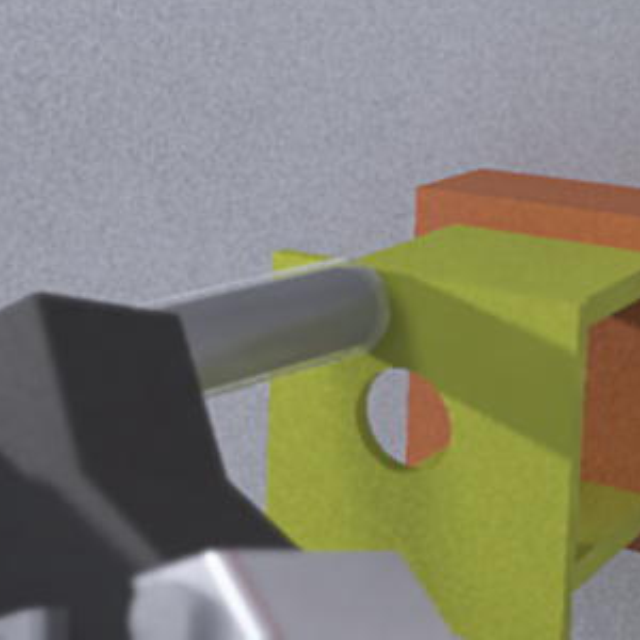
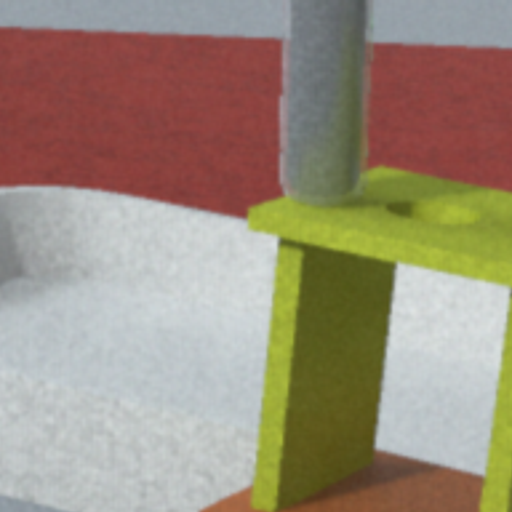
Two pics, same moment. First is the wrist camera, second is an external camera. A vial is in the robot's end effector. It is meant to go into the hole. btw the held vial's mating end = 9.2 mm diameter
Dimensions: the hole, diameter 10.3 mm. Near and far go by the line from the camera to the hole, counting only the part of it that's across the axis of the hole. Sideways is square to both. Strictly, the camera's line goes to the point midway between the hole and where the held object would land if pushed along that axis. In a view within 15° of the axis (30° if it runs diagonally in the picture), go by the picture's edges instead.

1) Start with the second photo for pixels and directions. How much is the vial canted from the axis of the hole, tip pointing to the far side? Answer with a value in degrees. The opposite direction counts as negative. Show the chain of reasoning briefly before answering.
If it were straight, the vial would be seen about 78° from end-on
It's seen about 68° from end-on
Its rear end leans 78 - 68 = 10° to the near side, so its tip points to the far side
So: 10
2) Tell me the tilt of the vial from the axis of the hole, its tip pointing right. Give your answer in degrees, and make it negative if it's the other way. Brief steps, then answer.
Tip at [322, 190]
10 mm back along its center line: [325, 100]
If it were straight, that would be at [333, 96]
The difference has a component of 6.4 px left
At about 9.49 px/mm, that's 6.4 / 9.49 = 0.7 mm
Its rear end leans asin(0.7 / 10) = 4° that way, so its tip points right
So: 4
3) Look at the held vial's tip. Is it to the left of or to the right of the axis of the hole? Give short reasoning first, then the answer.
Tip at [322, 190], hole at [432, 212]
Gap along the axis ≈ 1.0 mm
Pushed straight in, it lands at [321, 199]
Its miss has a component of 111.6 px left
Scale that way ≈ 9.33 px/mm
Offset = 111.6 / 9.33 = 12.0 mm
So: left
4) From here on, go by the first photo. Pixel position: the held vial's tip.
[355, 304]
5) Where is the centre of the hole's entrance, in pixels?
[402, 421]
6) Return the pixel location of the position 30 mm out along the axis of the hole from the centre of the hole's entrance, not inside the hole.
[220, 520]
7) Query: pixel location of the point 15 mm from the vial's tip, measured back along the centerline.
[243, 333]
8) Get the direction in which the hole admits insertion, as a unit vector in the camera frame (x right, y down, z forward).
[0.58, -0.11, 0.81]
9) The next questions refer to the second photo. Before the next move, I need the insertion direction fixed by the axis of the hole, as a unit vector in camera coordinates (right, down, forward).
[-0.10, 0.90, 0.42]
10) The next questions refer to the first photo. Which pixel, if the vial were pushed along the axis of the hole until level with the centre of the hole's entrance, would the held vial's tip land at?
[360, 302]
